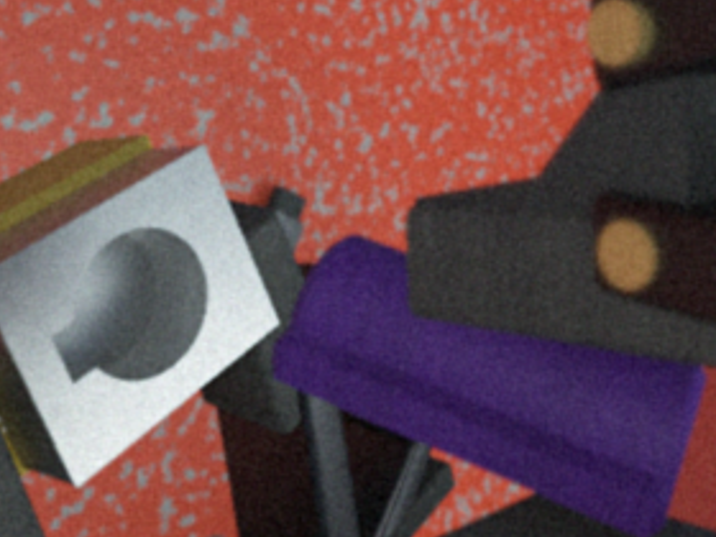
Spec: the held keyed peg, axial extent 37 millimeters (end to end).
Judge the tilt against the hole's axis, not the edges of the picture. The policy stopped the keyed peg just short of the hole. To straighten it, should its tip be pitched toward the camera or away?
Its tip should be pitched away from the camera.

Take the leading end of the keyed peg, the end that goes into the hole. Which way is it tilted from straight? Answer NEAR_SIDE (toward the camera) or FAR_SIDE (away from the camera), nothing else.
NEAR_SIDE

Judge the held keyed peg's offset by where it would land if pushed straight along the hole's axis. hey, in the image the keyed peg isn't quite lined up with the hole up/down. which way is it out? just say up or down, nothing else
up

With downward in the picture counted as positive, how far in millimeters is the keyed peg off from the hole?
-2 mm

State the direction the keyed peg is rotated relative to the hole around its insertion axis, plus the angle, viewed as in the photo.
clockwise, 9°

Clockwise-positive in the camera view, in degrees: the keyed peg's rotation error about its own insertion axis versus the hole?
9°

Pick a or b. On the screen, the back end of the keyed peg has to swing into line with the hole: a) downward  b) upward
b

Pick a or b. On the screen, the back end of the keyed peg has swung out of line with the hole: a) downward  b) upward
a

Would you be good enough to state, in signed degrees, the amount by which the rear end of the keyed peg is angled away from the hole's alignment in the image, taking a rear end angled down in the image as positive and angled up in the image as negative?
+15°

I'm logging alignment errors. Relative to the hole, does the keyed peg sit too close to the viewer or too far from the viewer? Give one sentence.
It sits too far from the viewer.

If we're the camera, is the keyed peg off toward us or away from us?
away from us

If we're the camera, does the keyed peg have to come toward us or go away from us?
toward us
